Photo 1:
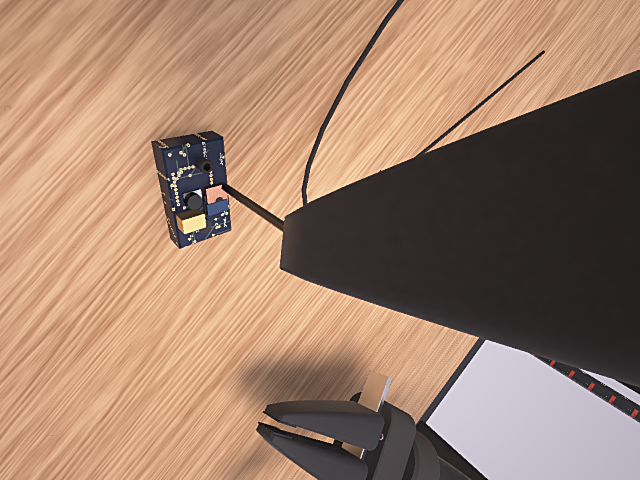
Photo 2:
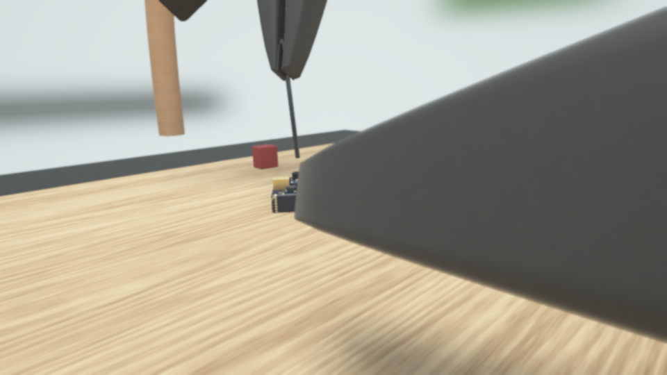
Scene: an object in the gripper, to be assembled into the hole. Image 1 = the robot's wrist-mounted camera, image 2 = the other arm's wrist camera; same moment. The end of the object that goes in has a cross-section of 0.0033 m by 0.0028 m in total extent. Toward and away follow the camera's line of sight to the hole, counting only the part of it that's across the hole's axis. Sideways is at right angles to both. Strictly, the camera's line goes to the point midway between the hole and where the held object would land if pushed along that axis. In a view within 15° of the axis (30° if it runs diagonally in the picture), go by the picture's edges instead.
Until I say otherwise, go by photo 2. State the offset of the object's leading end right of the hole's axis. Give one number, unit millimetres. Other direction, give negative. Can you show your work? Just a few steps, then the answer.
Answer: Leading end at (297, 158), hole at (296, 172)
Gap along the axis ≈ 10.8 mm
Pushed straight in, it lands at (298, 173)
Its miss has a component of 2.3 px right
Scale that way ≈ 1.47 px/mm
Offset = 2.3 / 1.47 = 1.6 mm
So: 1.6
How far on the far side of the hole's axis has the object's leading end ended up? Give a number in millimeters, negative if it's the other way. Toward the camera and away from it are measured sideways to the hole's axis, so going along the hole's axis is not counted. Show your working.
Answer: Photo 2: leading end at (297, 158), hole at (296, 172)
Photo 1: leading end at (224, 186), hole at (206, 167)
Let g be the gap along the axis, d the offset away from photo 2's camera, and s the offset to the right in photo 2
s ≈ 1.6 mm
In photo 2 it looks 9.4 mm out along the axis: 0.98 g + 0.21 d = 9.4
In photo 1 it looks 9.8 mm out along the axis: 0.54 g - 0.6 d + 0.59 s = 9.8
Solving: g = 10.7 mm, d = -5.1 mm
So: -5.1
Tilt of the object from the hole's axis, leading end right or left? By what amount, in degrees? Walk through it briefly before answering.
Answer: Leading end at (297, 158)
50 mm back along its center line: (288, 81)
If it were straight, that would be at (294, 80)
The difference has a component of 6.0 px left
At about 1.56 px/mm, that's 6.0 / 1.56 = 3.8 mm
Its back end leans asin(3.8 / 50) = 4° that way, so its leading end points right
So: right, 4°
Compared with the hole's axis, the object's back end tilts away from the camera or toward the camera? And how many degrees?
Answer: away, 6°
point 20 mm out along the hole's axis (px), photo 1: (231, 184)
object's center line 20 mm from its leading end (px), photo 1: (247, 202)
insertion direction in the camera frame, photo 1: [-0.65, -0.44, 0.62]
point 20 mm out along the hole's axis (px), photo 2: (294, 143)
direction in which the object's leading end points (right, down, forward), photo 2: [0.11, 0.98, 0.16]
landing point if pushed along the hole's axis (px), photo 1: (211, 177)
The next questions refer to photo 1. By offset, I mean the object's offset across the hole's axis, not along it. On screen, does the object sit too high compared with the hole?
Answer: No
